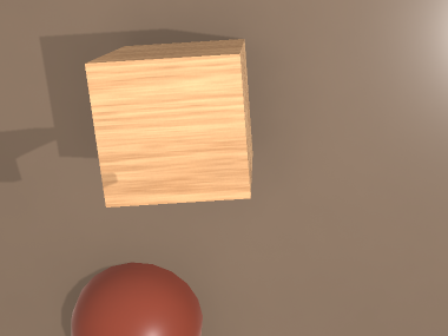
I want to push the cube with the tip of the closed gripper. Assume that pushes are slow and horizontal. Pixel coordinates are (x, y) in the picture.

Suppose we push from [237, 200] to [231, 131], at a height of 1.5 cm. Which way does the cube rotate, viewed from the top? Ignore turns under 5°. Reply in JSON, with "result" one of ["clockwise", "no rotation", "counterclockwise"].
{"result": "counterclockwise"}
